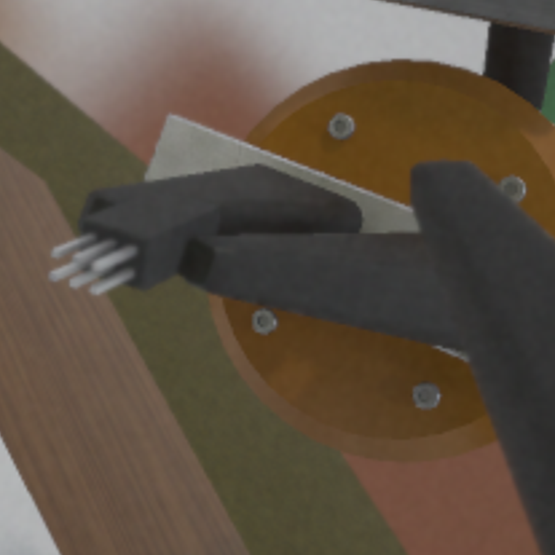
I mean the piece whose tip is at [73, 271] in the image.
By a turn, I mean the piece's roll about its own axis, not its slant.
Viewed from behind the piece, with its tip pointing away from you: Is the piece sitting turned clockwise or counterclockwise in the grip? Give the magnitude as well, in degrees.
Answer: clockwise, 8 deg
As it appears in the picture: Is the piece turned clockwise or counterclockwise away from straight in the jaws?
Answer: counterclockwise
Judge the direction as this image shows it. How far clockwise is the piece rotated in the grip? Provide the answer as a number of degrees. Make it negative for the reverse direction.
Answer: -8
